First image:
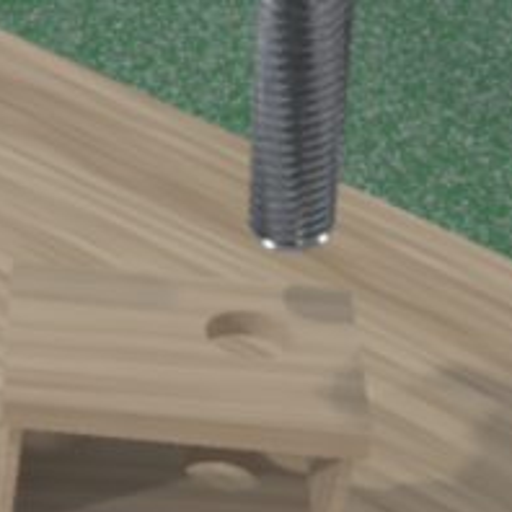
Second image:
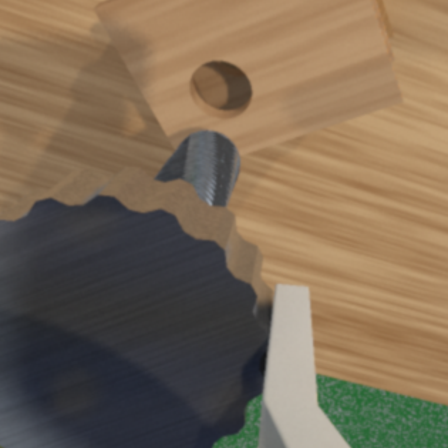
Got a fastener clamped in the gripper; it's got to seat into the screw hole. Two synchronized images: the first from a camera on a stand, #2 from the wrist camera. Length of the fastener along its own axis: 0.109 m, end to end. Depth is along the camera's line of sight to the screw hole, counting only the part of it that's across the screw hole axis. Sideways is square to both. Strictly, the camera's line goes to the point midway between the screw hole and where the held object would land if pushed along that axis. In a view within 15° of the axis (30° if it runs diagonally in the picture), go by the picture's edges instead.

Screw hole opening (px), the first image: (249, 334)
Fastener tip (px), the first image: (290, 224)
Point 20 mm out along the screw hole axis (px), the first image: (264, 258)
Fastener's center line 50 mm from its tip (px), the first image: (302, 45)
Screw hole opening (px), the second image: (220, 90)
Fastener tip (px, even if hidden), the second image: (209, 160)
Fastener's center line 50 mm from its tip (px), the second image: (179, 214)
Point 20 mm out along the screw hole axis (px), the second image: (211, 118)
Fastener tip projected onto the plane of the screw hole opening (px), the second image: (220, 126)
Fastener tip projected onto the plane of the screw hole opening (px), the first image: (273, 309)

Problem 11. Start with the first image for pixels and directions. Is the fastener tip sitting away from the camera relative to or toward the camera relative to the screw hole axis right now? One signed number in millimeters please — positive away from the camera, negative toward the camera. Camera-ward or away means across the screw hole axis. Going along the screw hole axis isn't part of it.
12.6

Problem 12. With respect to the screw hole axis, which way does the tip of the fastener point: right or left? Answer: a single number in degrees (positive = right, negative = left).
6

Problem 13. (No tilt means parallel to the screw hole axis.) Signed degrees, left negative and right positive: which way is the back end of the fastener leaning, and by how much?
-6°

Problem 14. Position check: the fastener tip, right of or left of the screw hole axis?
Right

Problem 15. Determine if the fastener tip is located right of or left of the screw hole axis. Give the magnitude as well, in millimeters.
Right, 4.2 mm

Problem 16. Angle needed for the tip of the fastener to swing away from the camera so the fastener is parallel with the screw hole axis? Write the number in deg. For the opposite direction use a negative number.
-15

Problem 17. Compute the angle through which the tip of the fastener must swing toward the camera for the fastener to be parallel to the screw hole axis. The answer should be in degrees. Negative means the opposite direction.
15

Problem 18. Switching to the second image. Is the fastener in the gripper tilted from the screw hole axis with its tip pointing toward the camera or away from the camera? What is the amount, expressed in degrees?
Away, 15°

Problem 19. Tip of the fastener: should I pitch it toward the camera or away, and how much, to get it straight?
Toward, 15°

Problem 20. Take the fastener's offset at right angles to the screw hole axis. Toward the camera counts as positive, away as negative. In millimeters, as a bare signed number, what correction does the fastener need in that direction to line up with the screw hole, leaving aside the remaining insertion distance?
12.8
